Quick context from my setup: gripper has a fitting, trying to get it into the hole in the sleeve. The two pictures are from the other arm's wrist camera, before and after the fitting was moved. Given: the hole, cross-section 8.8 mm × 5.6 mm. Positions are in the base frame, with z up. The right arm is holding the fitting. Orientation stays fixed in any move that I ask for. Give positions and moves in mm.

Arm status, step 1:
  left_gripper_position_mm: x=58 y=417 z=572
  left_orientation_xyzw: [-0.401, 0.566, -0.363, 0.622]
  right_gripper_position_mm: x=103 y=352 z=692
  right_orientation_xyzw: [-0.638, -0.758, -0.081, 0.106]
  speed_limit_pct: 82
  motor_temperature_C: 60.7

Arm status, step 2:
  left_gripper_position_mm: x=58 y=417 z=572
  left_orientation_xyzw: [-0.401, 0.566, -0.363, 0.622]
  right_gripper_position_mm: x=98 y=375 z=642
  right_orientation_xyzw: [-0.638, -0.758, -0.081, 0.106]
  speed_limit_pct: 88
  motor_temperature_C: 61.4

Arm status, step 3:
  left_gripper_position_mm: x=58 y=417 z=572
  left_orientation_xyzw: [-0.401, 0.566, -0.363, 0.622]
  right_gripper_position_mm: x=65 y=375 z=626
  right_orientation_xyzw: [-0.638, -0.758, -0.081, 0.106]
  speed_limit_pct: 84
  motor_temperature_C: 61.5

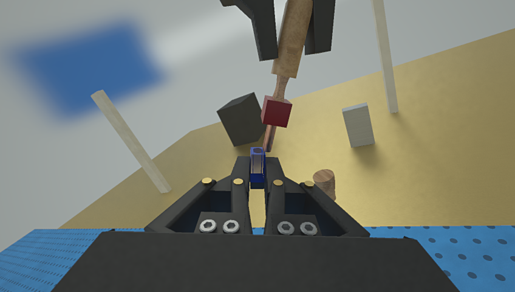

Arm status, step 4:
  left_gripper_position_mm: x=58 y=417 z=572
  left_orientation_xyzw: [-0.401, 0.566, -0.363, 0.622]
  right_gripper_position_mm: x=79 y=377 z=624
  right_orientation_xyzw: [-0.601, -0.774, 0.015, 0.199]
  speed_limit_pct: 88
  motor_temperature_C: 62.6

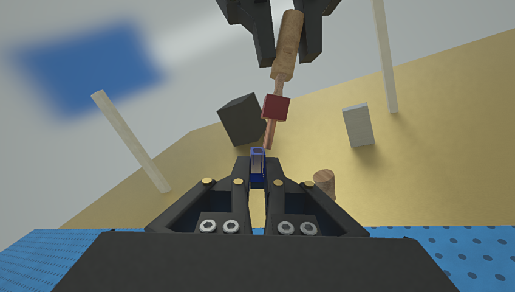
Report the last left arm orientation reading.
[-0.401, 0.566, -0.363, 0.622]
